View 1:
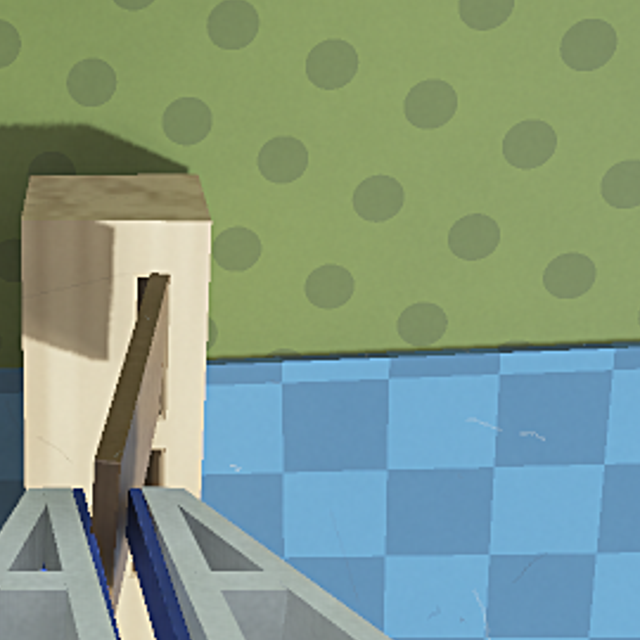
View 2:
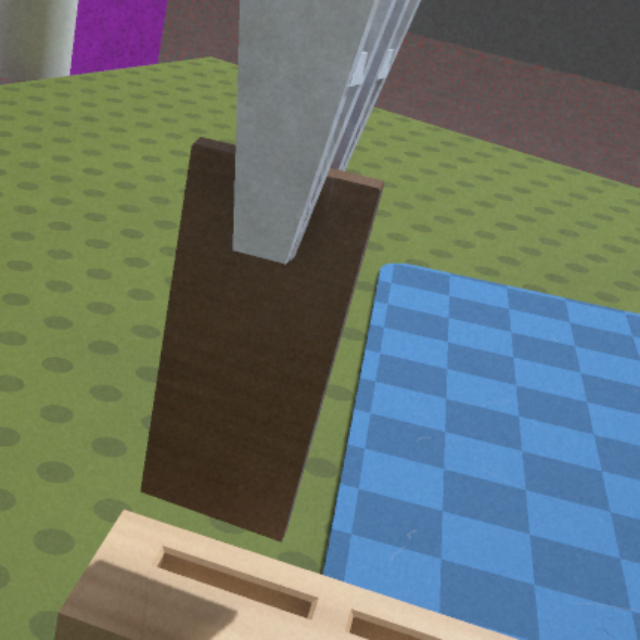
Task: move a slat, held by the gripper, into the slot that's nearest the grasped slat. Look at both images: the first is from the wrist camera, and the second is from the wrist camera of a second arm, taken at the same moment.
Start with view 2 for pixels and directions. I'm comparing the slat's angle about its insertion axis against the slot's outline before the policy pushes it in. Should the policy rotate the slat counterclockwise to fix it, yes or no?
Yes.
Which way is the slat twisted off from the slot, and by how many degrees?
Clockwise, 2°
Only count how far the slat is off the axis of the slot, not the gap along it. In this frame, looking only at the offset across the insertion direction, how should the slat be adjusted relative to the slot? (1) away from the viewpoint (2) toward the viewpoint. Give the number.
2
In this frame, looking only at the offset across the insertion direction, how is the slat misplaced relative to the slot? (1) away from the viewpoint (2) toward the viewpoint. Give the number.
1
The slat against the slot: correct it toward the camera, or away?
toward the camera
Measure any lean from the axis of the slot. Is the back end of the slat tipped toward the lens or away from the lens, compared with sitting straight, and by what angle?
Toward the lens, 8°
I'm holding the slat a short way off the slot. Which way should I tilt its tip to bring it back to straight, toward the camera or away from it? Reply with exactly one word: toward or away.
toward
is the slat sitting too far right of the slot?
no
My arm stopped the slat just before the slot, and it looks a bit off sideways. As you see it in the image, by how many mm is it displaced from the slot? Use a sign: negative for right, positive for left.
+5.1 mm
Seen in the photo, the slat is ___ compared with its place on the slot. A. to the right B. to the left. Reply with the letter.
B
